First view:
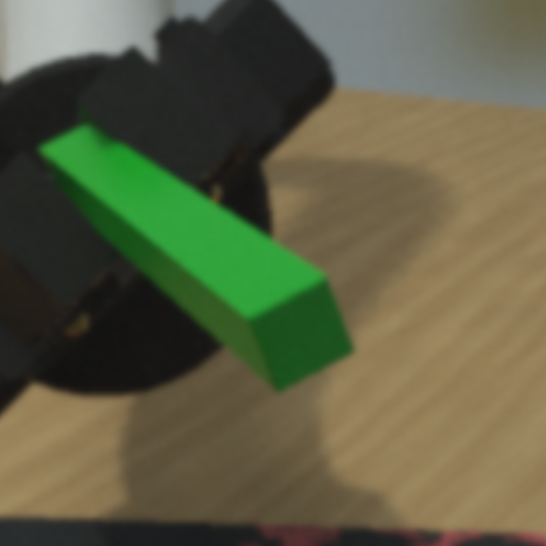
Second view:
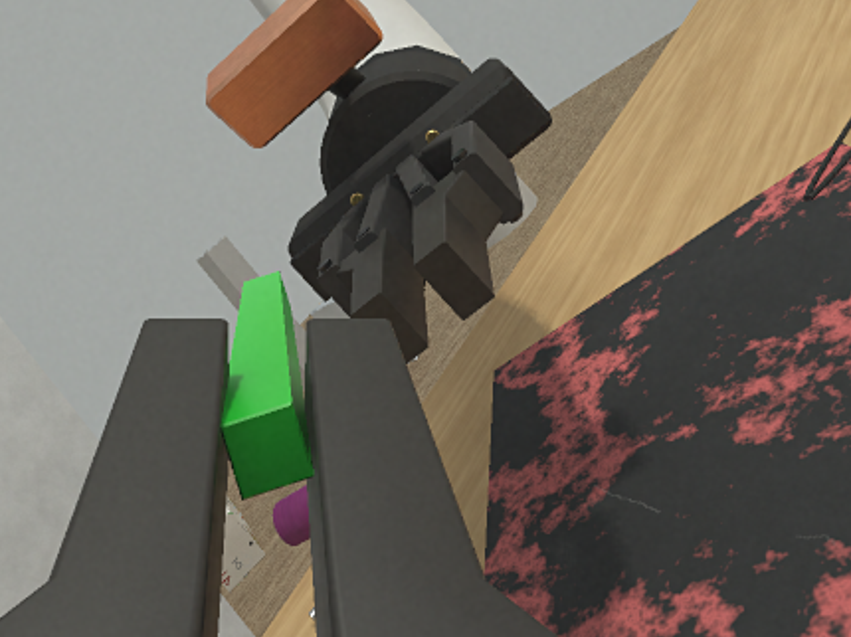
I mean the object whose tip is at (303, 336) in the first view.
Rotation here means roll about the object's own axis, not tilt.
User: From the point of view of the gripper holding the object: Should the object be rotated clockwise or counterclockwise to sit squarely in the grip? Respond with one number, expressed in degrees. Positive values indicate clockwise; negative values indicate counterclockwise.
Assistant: 18
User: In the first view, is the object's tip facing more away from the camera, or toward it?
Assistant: toward
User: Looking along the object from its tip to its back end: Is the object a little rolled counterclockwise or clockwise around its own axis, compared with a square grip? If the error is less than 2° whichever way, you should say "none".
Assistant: clockwise
